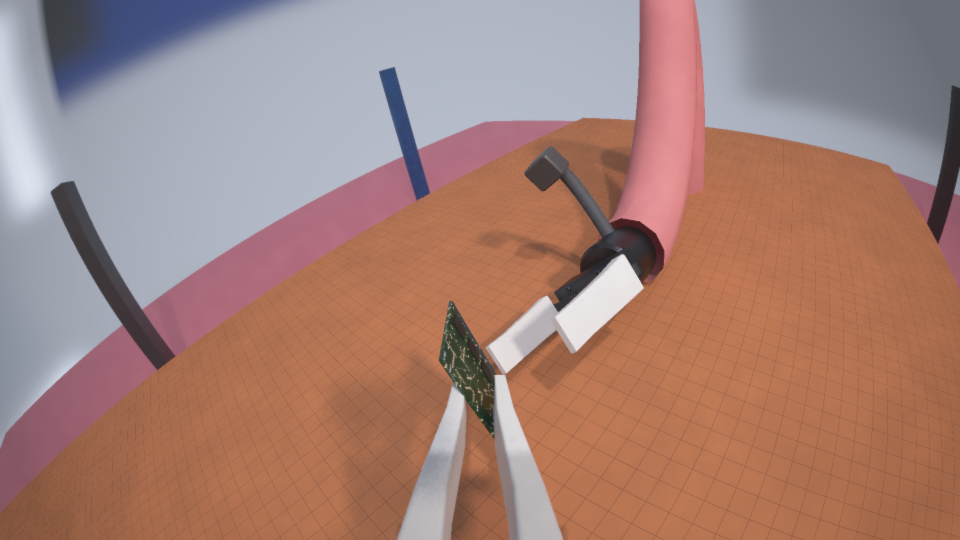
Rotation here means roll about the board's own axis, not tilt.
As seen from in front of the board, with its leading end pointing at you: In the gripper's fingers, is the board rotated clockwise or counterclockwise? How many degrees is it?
clockwise, 27°

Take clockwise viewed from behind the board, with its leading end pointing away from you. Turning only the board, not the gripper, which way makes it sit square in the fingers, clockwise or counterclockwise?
clockwise

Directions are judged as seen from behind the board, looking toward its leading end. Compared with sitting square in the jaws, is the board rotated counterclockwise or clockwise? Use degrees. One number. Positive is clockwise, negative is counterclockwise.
-27
